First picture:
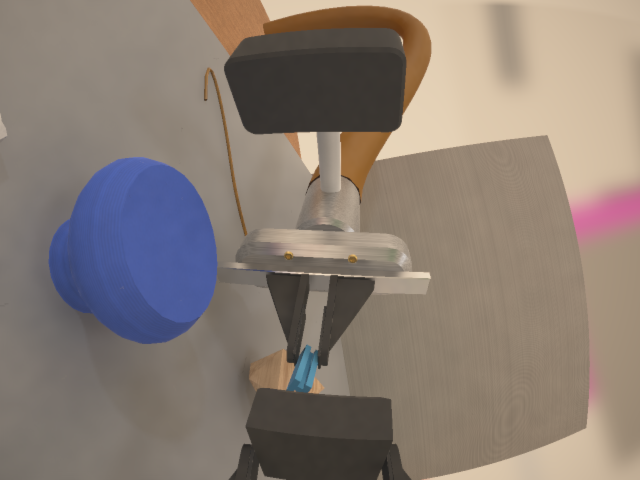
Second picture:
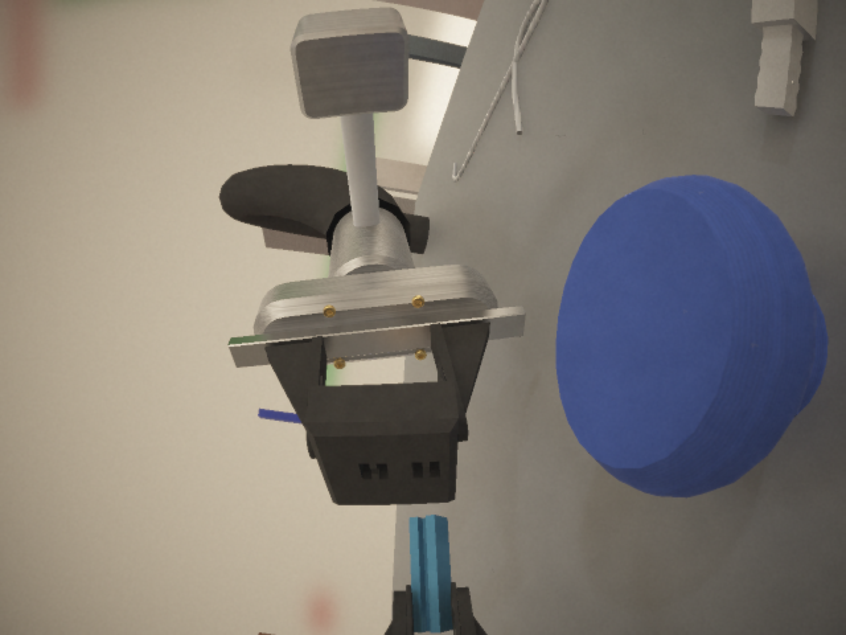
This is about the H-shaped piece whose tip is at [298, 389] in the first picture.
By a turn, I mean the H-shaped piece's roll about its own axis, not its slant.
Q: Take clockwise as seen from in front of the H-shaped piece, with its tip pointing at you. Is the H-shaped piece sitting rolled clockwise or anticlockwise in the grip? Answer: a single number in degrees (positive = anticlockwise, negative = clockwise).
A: -29
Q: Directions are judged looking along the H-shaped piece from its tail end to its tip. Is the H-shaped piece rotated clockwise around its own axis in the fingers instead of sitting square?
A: no
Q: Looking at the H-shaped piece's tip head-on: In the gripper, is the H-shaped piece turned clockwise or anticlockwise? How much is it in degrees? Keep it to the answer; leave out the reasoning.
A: clockwise, 29°
